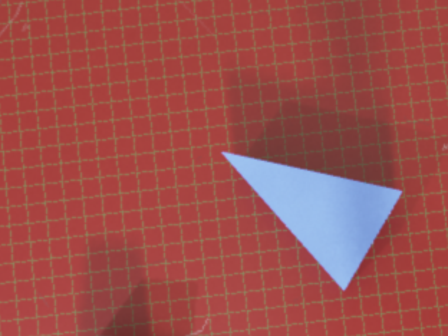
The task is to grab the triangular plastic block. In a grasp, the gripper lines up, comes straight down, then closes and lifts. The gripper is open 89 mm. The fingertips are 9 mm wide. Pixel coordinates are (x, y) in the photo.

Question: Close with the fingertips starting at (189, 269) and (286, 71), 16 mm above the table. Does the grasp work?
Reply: Yes.
